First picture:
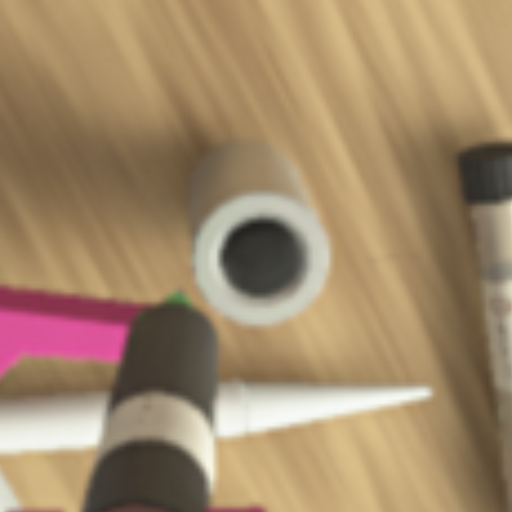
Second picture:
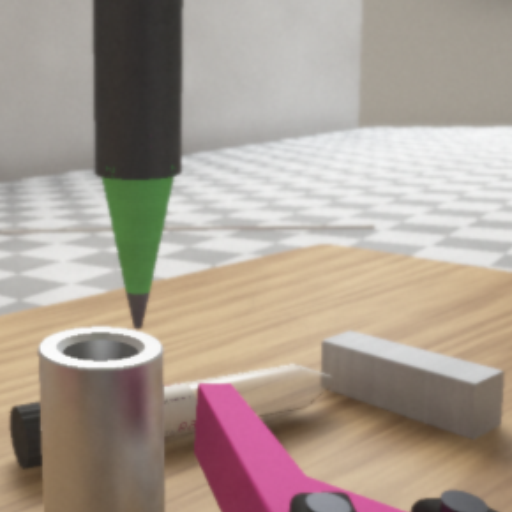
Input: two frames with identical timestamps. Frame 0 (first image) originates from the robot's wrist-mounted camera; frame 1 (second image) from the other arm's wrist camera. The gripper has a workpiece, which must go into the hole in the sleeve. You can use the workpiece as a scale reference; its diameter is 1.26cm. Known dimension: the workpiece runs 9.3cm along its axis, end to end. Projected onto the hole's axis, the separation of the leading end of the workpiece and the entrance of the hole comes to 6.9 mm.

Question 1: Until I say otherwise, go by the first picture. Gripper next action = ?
Swing the workpiece's tail end 3° right, pivoting on its leading end. Shift the workpiece 12.9 mm right and 1.4 mm towards the camera. Then guide it straight in.
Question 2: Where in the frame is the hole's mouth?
[260, 259]
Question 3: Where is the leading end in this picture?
[179, 293]
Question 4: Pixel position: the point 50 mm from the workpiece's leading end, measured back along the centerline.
[160, 420]
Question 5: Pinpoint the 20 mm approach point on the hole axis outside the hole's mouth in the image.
[270, 298]
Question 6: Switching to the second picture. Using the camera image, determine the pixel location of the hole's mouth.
[100, 345]
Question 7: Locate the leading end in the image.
[137, 327]
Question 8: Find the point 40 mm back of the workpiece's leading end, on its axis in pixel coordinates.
[137, 62]
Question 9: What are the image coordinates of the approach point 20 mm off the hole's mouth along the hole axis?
[97, 231]
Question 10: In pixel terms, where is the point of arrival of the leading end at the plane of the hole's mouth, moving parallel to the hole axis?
[138, 370]
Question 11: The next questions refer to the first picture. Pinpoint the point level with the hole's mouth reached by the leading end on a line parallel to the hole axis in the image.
[179, 279]
